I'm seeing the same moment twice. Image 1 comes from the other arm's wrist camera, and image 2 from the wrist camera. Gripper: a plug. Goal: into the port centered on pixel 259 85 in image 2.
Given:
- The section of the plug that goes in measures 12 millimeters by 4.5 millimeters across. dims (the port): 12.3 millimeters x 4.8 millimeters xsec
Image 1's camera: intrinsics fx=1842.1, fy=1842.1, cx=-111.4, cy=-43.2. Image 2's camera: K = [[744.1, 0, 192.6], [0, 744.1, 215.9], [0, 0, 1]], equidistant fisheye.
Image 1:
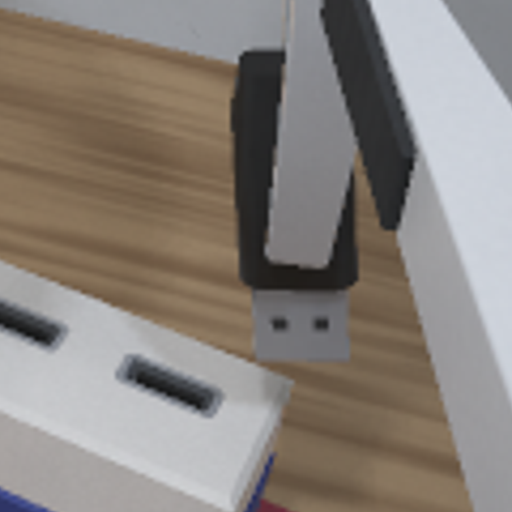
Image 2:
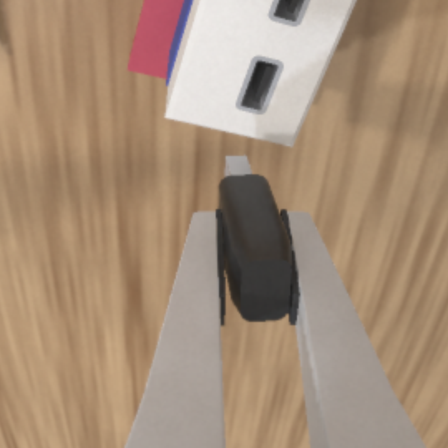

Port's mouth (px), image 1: (169, 385)
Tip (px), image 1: (301, 353)
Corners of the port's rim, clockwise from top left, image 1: (133, 358), (217, 393), (206, 413), (122, 377)
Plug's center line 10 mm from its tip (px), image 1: (299, 286)
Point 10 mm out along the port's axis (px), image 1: (184, 328)
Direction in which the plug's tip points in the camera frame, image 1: [0.11, 0.94, 0.33]
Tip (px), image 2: (235, 181)
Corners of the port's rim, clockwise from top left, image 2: (257, 59), (279, 65), (261, 110), (240, 105)
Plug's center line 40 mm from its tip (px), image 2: (264, 285)
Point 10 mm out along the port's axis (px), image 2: (261, 113)
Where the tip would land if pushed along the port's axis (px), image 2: (234, 140)
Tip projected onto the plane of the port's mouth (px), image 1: (276, 434)
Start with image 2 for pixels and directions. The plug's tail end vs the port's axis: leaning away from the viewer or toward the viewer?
Toward
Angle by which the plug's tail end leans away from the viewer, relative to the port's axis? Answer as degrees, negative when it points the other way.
-15
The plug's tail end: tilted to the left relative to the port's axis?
No
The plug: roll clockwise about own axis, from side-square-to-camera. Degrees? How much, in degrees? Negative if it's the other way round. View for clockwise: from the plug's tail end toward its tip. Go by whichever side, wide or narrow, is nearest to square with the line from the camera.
15
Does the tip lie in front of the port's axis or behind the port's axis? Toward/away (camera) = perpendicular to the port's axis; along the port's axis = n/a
Behind
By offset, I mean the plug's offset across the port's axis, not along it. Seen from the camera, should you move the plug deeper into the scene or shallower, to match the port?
Shallower
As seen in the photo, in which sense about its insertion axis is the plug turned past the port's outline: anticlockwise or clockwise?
anticlockwise
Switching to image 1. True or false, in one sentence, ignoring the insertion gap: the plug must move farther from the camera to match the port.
True, it must move farther from the camera.
